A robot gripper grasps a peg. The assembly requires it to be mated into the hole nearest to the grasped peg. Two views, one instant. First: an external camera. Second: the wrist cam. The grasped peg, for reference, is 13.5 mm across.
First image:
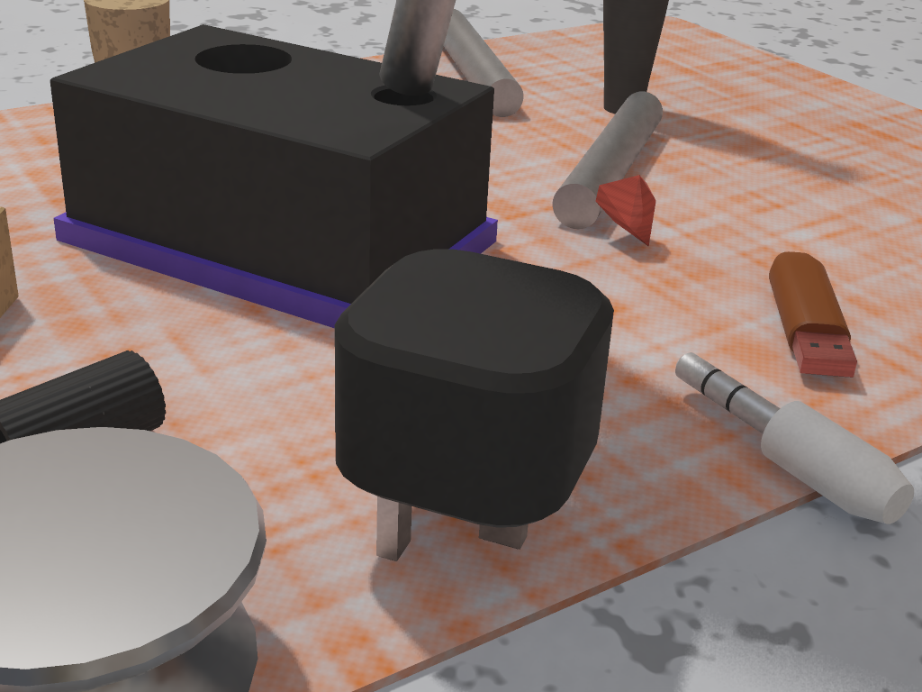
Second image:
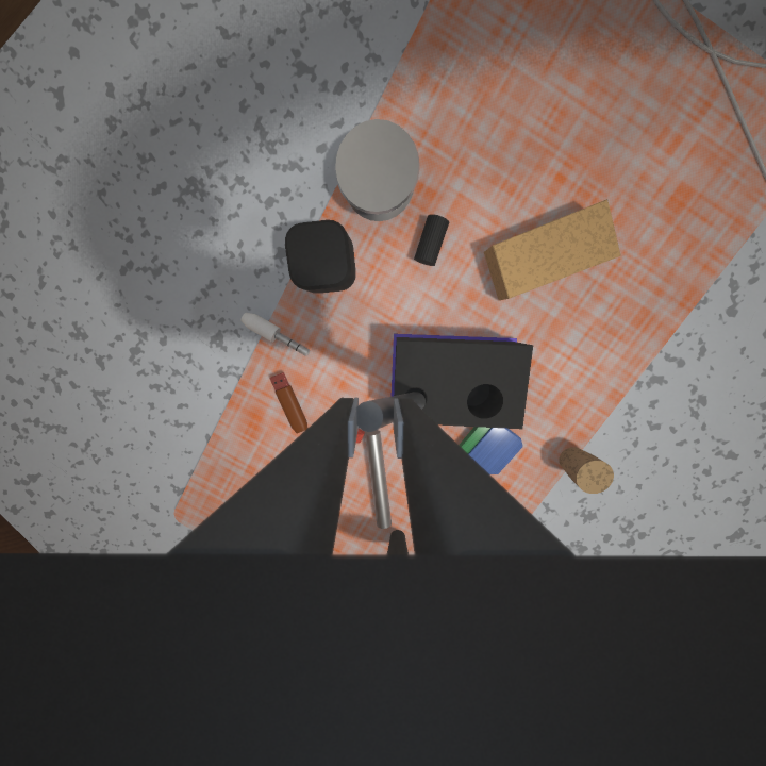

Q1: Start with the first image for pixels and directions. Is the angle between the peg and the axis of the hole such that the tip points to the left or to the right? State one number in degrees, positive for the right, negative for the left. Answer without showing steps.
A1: -11

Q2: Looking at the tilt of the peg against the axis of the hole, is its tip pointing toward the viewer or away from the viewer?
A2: Away

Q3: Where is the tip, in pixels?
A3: (406, 78)

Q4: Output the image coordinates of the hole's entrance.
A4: (403, 94)

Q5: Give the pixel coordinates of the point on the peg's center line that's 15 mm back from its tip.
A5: (419, 27)

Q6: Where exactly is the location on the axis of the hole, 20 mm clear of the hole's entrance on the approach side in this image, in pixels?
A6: (405, 13)

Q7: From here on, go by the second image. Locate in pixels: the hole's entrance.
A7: (415, 398)

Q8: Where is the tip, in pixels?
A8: (416, 401)

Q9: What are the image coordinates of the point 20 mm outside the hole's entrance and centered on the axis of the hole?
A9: (417, 406)

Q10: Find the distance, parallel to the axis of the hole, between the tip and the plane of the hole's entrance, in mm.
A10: 3.6 mm

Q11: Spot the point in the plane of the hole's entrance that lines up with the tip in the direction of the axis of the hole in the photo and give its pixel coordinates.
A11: (415, 400)

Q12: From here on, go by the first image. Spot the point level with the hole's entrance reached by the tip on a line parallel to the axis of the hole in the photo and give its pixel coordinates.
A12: (406, 93)

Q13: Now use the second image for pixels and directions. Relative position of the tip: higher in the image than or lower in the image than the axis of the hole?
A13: Lower

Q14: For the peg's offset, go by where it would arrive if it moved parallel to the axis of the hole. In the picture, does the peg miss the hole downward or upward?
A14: It misses downward in the picture.

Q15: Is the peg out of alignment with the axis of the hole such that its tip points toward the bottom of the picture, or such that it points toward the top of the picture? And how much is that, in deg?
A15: 9° down

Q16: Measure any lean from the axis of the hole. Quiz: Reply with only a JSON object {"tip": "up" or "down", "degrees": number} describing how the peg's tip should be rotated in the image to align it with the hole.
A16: {"tip": "up", "degrees": 9}
